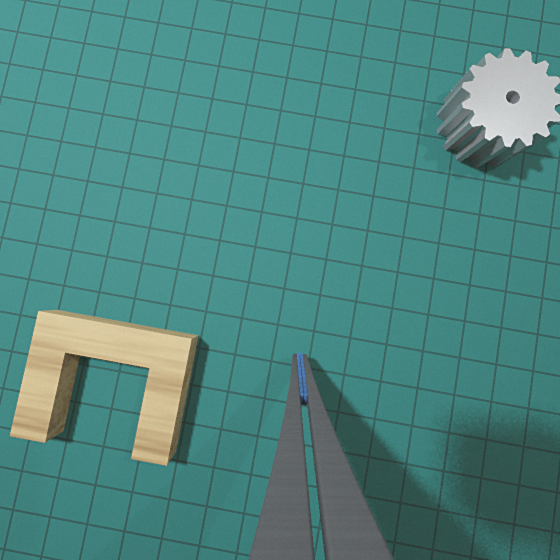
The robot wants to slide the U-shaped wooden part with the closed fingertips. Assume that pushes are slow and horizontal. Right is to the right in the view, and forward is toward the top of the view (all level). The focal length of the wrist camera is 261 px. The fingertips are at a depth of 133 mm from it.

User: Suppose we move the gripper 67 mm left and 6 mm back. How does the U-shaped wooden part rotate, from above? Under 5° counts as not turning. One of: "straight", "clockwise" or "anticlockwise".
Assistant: straight

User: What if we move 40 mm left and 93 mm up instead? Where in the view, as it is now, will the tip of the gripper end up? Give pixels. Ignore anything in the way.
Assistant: [85, 498]
